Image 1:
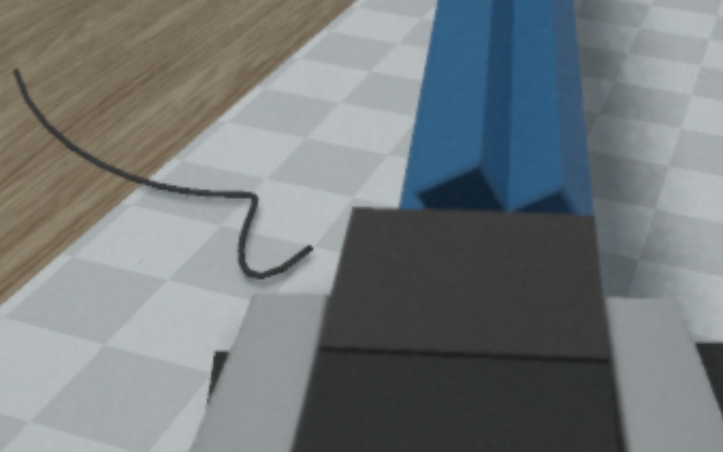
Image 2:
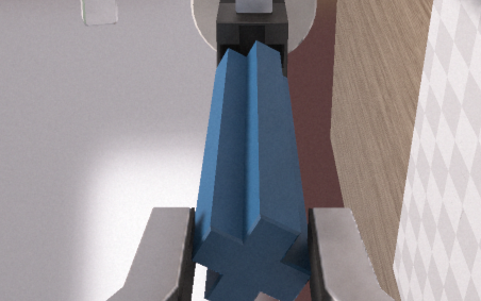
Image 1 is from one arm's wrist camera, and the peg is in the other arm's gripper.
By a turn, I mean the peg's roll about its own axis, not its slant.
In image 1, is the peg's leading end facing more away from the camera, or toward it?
toward

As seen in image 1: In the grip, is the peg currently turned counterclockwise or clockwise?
counterclockwise

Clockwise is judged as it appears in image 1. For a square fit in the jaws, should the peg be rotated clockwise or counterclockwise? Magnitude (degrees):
29° clockwise

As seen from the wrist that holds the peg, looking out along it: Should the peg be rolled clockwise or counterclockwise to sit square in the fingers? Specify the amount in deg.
29° counterclockwise
